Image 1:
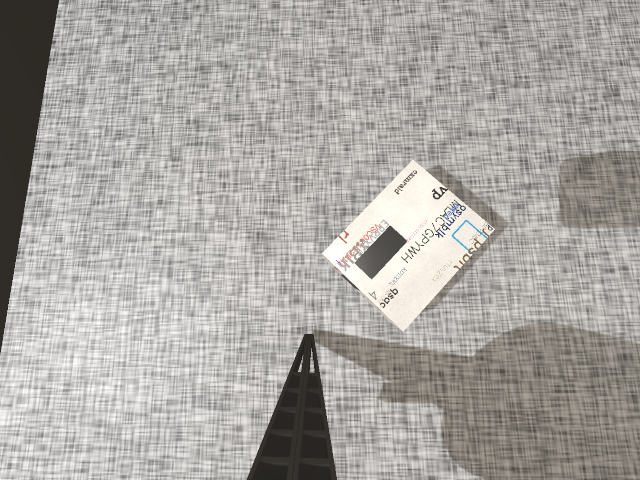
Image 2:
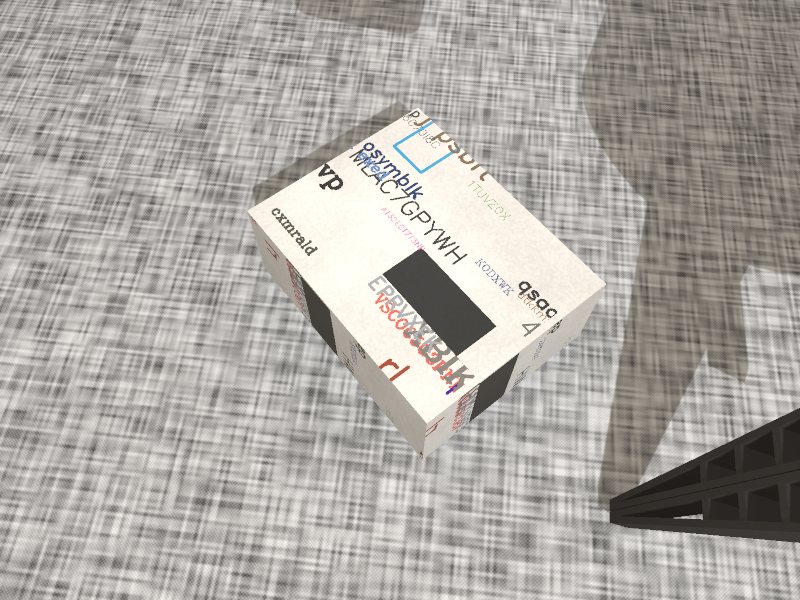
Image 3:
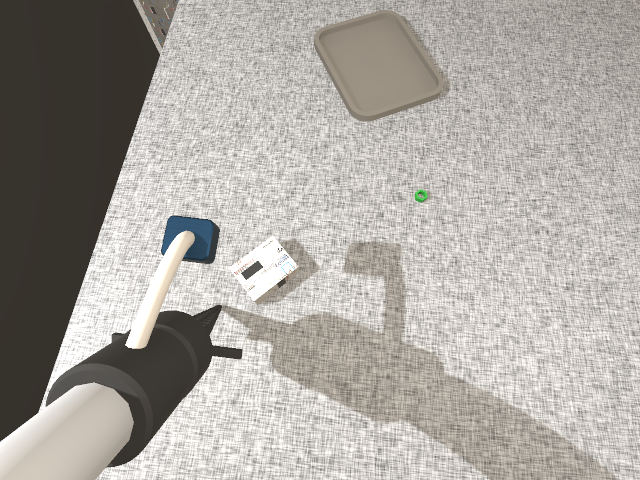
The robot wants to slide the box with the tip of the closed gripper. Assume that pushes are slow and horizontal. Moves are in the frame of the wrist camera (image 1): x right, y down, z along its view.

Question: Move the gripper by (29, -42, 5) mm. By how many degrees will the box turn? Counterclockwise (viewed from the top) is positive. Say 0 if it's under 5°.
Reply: -7
